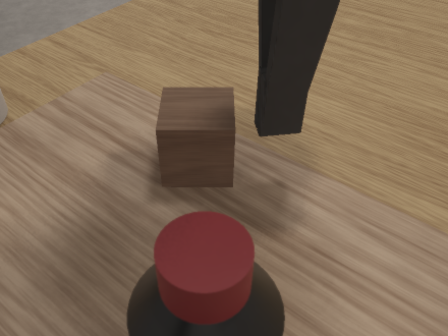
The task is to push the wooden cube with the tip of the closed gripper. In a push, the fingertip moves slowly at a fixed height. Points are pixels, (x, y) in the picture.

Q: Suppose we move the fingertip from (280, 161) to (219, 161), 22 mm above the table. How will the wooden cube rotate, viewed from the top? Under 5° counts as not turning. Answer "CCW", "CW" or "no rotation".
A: CW
